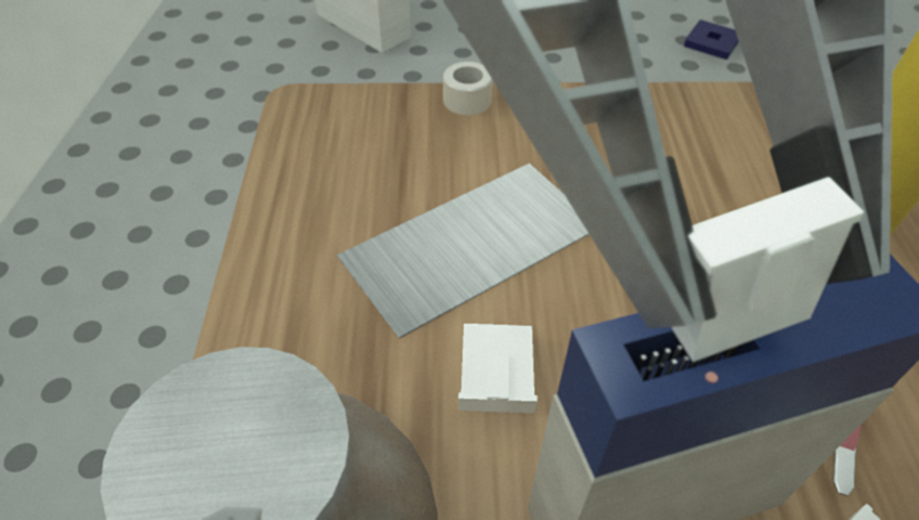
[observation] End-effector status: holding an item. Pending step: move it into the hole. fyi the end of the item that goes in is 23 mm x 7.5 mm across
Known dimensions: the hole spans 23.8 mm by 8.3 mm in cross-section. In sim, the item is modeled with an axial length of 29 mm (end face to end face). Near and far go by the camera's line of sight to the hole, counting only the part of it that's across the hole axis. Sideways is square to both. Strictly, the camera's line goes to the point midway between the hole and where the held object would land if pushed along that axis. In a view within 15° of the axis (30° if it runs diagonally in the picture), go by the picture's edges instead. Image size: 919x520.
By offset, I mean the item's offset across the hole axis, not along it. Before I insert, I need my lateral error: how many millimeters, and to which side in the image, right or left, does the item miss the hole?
5.6 mm, right
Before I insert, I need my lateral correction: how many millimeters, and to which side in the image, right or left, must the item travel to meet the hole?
5.6 mm, left
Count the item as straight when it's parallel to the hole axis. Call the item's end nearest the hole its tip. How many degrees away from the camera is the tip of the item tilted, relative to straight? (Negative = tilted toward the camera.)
7°
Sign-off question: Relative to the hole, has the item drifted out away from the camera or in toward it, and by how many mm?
Out away from the camera, 6.8 mm
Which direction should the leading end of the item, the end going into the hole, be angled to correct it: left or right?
left
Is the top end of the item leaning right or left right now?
Left
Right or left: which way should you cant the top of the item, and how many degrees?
Right, 6 degrees
